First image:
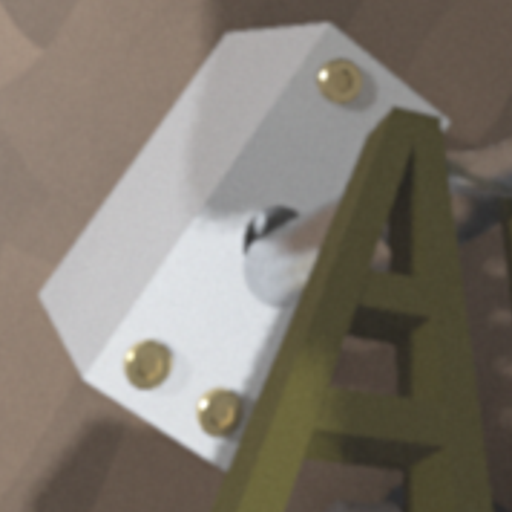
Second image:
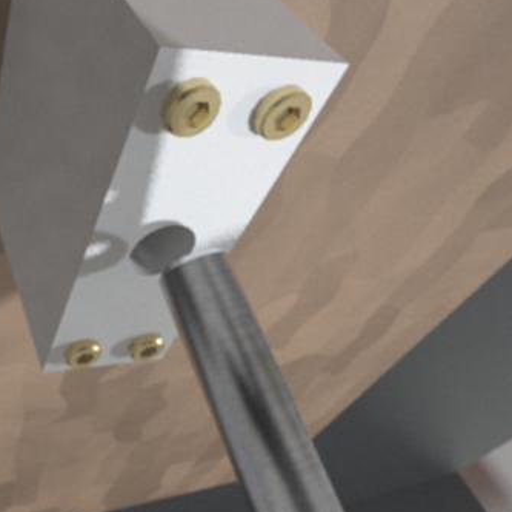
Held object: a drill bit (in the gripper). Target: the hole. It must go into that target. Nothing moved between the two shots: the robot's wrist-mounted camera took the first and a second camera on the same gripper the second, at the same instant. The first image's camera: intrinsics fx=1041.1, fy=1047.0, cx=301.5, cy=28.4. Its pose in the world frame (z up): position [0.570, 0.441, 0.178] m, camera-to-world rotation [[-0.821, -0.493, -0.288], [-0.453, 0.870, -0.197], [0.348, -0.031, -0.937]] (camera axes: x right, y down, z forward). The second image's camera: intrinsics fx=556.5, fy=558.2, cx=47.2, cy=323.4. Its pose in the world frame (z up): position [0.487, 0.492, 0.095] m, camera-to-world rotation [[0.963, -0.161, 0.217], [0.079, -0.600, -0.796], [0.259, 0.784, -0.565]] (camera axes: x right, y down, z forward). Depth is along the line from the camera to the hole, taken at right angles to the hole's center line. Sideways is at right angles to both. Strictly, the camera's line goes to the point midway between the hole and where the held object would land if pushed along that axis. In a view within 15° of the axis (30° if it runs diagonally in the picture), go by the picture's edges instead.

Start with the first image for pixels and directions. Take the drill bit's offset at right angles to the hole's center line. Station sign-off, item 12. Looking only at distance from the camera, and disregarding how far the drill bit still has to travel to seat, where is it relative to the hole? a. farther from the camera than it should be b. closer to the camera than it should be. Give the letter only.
b

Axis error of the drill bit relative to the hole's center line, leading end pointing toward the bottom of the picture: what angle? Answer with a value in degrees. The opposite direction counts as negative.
19

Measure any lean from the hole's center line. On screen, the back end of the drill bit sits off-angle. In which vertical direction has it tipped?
Up

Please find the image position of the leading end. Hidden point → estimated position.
[275, 271]

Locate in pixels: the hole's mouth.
[277, 242]

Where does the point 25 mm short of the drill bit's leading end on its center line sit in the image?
[363, 231]

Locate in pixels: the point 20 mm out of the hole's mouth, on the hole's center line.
[335, 271]

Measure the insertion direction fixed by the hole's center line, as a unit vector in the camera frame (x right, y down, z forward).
[-0.35, 0.03, 0.94]

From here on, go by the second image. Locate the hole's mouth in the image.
[162, 251]

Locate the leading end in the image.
[190, 262]

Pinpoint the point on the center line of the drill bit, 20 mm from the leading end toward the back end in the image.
[255, 416]

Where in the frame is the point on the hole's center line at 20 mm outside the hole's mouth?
[227, 375]

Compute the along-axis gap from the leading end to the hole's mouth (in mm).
5.4

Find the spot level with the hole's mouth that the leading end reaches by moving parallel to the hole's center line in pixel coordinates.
[173, 232]

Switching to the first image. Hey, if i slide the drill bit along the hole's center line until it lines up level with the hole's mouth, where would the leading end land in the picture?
[261, 264]

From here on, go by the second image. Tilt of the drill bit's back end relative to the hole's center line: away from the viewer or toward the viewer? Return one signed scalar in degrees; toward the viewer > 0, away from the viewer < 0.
-19

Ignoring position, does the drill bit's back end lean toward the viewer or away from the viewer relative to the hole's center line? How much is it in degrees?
19° away
